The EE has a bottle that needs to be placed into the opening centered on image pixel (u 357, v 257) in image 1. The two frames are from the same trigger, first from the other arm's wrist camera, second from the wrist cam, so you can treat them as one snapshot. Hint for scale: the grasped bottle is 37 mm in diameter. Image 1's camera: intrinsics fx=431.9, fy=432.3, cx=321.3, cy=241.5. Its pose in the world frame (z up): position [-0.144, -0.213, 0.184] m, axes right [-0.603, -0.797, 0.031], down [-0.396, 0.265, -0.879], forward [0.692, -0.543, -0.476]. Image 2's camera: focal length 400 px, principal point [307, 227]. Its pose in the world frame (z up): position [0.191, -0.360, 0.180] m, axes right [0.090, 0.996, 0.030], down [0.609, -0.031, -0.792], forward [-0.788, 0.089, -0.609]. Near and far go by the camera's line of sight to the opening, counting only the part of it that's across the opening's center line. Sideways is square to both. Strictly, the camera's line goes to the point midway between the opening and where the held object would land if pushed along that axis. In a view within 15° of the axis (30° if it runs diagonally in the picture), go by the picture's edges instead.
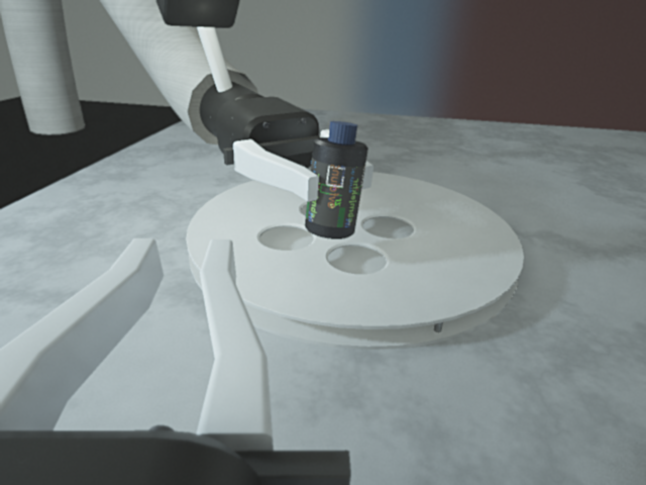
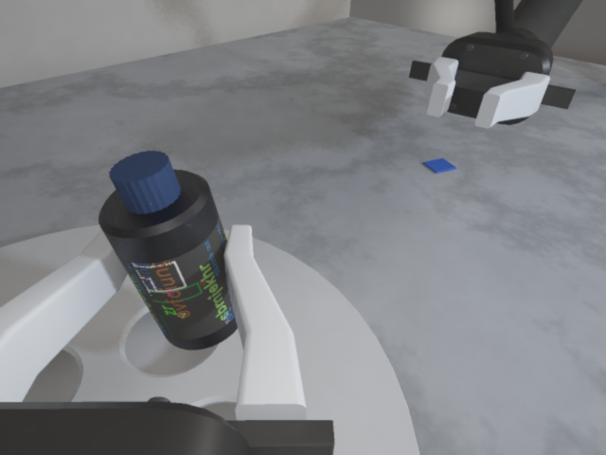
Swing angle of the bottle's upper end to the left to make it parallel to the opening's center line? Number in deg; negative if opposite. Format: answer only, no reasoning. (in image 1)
5
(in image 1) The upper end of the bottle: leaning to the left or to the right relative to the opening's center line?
Right
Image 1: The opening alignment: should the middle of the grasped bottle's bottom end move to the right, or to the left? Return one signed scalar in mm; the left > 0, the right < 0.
-22.0
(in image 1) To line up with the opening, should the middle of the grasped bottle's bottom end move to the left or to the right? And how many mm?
Right, 22.0 mm
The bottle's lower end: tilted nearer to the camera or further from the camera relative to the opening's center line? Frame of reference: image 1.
Nearer
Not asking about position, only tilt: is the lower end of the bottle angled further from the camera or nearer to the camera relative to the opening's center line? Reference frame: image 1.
Nearer
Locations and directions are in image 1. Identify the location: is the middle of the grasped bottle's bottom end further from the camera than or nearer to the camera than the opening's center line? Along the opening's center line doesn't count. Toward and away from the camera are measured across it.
Nearer
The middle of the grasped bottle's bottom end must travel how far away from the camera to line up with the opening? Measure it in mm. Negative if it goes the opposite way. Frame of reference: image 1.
5.4
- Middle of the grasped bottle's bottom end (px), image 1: [329, 230]
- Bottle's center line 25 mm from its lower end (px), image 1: [333, 197]
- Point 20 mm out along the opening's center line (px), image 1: [359, 233]
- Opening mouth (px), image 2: [172, 332]
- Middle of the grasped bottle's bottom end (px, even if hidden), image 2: [206, 315]
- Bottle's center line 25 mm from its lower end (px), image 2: [188, 276]
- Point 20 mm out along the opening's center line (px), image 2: [164, 304]
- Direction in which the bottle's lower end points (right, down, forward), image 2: [0.11, 0.75, 0.65]
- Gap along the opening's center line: 23.6 mm
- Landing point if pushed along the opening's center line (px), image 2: [212, 348]
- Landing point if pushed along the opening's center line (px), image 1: [328, 258]
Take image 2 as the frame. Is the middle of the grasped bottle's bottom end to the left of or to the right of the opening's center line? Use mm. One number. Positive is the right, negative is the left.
15.9
